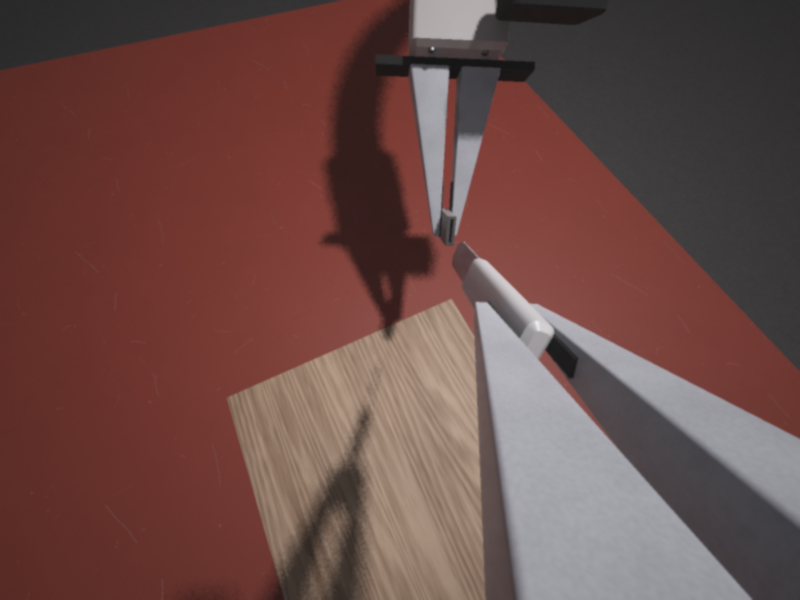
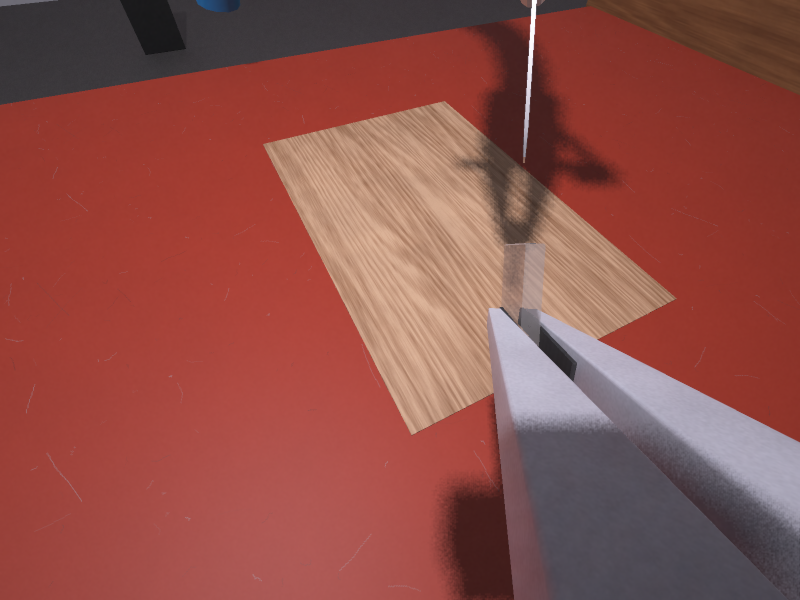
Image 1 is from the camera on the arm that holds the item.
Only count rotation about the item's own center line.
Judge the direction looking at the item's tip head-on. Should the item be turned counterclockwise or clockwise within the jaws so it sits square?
Clockwise

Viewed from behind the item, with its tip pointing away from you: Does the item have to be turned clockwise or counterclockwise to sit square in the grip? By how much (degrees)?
19° counterclockwise

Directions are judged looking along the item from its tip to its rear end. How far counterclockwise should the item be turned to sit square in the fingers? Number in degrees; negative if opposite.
-19
